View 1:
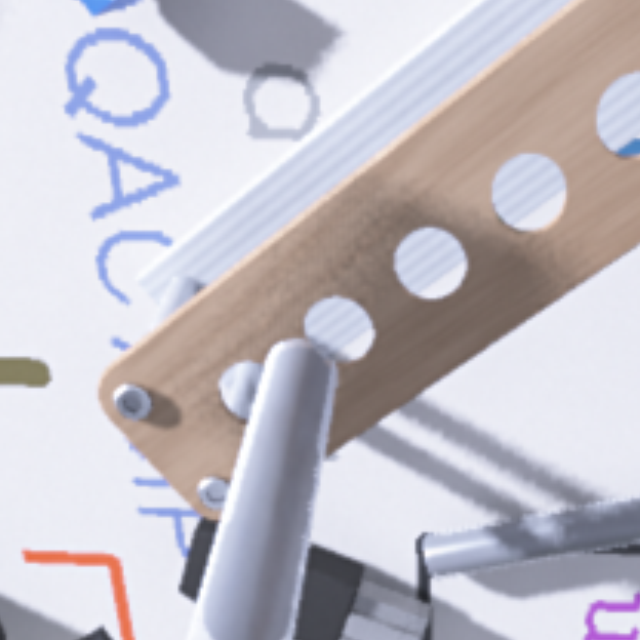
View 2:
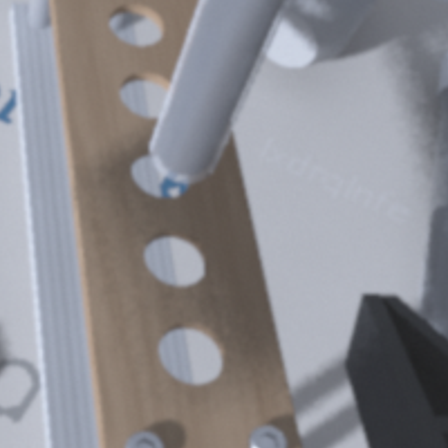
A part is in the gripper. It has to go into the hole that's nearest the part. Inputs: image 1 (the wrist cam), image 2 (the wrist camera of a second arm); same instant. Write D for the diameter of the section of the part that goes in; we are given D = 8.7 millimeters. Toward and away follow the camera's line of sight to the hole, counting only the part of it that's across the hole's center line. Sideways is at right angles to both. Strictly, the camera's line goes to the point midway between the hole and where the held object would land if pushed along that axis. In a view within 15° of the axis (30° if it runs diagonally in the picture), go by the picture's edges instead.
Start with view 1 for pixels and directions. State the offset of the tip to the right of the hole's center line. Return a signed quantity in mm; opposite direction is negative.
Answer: -3.5
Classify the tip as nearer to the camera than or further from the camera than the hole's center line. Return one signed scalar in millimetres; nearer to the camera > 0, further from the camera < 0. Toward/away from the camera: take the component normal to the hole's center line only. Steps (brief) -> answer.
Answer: View 1: tip at (302, 371), hole at (338, 333)
View 2: tip at (181, 158), hole at (176, 257)
Let g be the gap along the axis, d the offset away from view 1's camera, and s the offset to the right in view 1
s ≈ -3.5 mm
In view 1 it looks 5.3 mm out along the axis: 0.37 g + 0.93 d + 0.02 s = 5.3
In view 2 it looks 11.9 mm out along the axis: 0.57 g - 0.3 d + 0.77 s = 11.9
Solving: g = 23.7 mm, d = -3.6 mm
Final answer: 3.6
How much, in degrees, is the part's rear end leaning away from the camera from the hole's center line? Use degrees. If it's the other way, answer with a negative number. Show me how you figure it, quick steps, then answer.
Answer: Tip at (302, 371)
50 mm back along its center line: (252, 591)
If it were straight, that would be at (252, 591)
The difference has a component of 0.0 px further from the camera
At about 9.13 px/mm, that's 0.0 / 9.13 = 0.0 mm
Its rear end leans asin(0.0 / 50) = 0° that way
Final answer: 0
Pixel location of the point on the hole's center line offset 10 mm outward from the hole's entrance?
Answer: (333, 362)
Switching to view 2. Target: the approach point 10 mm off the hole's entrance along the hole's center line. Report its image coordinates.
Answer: (193, 221)
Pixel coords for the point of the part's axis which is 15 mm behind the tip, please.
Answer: (213, 78)
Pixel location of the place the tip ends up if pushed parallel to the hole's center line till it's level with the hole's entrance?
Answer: (143, 254)
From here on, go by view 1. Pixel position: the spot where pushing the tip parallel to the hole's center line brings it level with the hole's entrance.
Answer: (318, 300)
